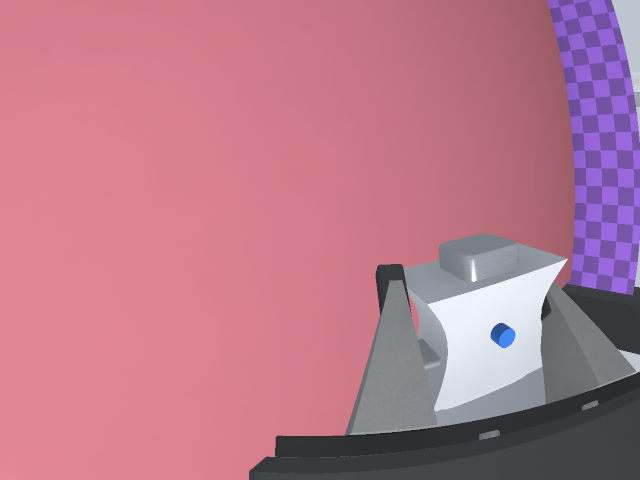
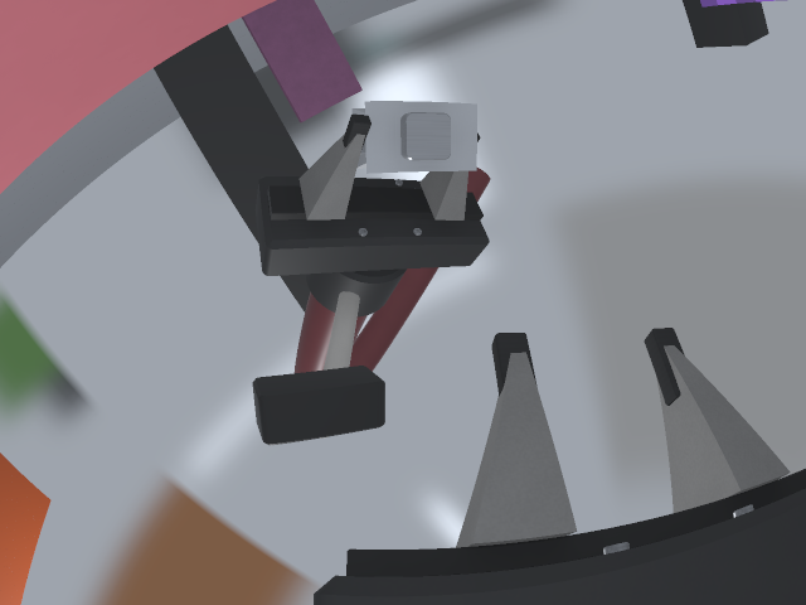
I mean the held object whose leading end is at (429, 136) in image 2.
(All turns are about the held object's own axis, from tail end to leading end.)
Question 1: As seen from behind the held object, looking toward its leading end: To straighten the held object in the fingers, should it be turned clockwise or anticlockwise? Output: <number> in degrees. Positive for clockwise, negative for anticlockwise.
-6
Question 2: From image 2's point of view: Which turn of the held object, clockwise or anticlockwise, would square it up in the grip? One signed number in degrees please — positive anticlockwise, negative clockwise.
-6
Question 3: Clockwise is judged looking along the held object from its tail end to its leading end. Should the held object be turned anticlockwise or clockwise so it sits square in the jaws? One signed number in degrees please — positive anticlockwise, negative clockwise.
6
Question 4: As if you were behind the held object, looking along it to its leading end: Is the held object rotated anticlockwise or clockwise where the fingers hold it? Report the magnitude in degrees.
6° clockwise
